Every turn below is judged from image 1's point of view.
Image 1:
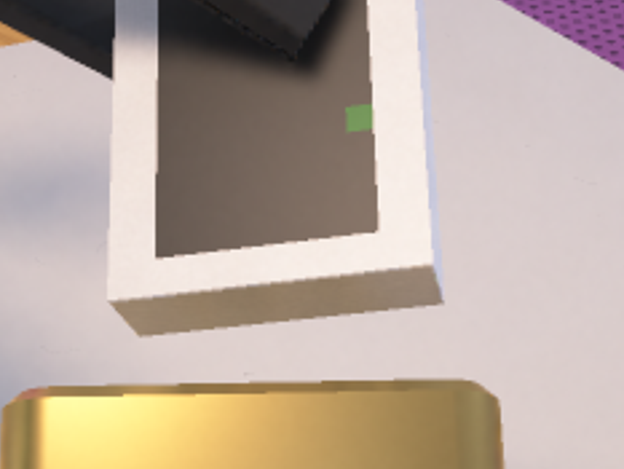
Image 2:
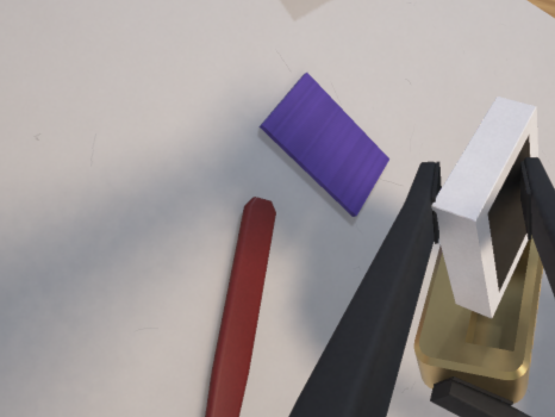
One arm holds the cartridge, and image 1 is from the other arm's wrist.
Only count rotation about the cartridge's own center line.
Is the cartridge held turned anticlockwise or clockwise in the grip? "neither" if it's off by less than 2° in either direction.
anticlockwise
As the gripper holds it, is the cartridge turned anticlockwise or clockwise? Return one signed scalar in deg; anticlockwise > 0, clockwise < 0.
27
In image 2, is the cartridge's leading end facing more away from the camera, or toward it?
away
